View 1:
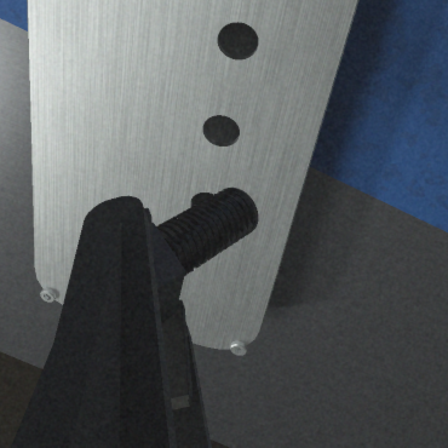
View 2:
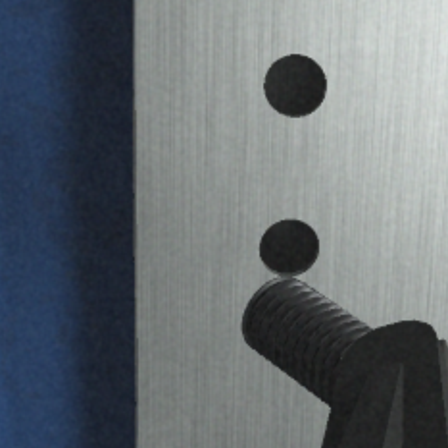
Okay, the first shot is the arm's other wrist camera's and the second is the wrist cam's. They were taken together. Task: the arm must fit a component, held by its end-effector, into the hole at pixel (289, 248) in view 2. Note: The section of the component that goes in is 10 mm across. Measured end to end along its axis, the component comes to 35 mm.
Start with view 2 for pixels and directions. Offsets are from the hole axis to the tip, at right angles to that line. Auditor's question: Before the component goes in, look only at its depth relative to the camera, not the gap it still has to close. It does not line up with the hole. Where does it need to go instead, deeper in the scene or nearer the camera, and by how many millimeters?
Deeper in the scene, 12 mm
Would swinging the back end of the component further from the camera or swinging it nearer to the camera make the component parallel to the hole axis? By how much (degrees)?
19° nearer
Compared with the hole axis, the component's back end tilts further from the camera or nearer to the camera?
Further
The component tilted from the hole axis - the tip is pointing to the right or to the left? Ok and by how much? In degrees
23° left
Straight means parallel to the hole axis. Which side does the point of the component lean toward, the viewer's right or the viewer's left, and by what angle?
The viewer's left, 23°
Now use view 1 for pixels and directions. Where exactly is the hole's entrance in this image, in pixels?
(237, 41)
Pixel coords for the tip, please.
(238, 210)
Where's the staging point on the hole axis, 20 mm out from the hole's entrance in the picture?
(224, 80)
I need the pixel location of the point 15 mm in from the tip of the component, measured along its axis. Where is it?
(188, 240)
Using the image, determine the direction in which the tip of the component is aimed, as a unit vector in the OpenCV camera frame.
[0.69, -0.29, 0.67]
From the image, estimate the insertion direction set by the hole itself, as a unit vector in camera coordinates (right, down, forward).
[0.27, -0.56, 0.78]
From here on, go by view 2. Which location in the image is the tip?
(274, 312)
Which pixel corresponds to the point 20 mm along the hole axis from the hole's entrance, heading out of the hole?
(308, 289)
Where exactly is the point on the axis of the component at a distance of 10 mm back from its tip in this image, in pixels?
(326, 349)
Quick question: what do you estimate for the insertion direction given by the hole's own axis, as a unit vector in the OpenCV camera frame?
[-0.27, -0.31, 0.91]
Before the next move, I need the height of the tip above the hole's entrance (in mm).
51
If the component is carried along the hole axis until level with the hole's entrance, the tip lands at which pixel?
(232, 196)
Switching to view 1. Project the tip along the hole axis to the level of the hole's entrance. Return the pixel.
(269, 80)
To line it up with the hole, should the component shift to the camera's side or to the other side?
the camera's side
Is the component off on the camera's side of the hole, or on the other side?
the other side
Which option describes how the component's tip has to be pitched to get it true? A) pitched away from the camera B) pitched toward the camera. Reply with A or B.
B
